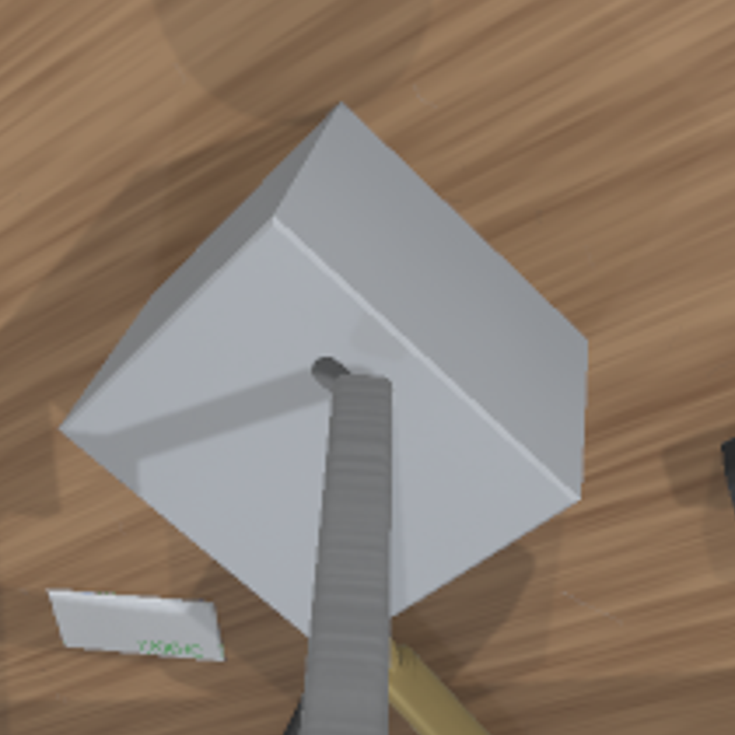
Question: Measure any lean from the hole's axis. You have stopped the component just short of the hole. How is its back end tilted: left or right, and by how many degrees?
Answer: Right, 8°

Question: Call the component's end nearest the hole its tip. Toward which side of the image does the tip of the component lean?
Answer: Left

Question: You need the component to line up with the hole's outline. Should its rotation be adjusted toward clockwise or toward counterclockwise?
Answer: It should be adjusted toward clockwise.

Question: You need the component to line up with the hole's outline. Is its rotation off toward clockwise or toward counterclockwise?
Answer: It's off toward counterclockwise.

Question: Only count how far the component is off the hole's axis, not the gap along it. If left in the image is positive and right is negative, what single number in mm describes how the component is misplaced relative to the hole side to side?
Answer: -2.8 mm

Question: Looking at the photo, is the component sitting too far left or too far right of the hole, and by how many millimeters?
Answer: Too far right, 2.8 mm

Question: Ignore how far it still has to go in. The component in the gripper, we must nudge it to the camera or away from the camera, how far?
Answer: Away from the camera, 3.2 mm.

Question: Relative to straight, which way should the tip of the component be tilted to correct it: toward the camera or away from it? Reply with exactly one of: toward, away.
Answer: toward
